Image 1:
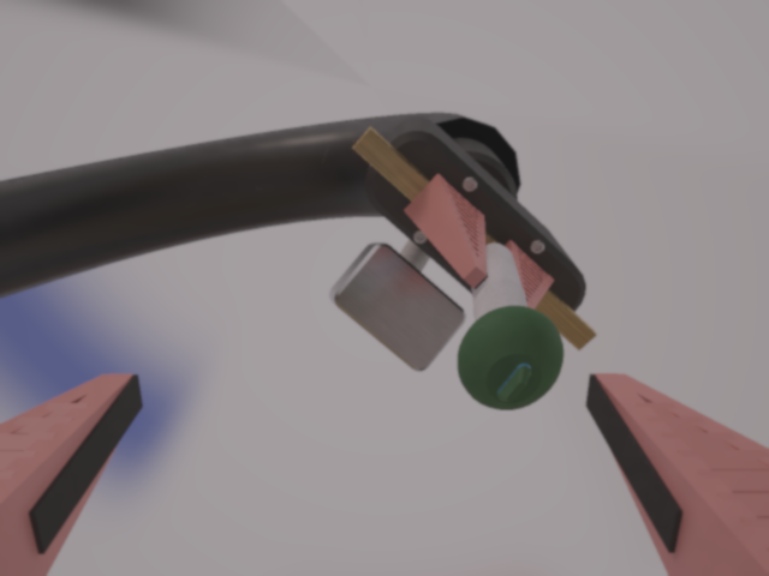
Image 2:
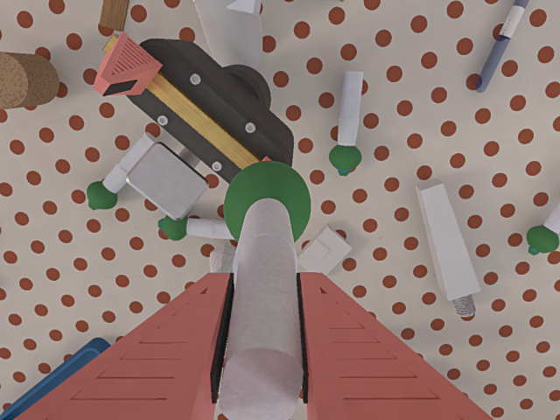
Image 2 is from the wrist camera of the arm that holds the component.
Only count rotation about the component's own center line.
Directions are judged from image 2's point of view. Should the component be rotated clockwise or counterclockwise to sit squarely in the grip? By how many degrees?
counterclockwise, 10 deg

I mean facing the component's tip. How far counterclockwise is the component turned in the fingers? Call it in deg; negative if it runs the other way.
10
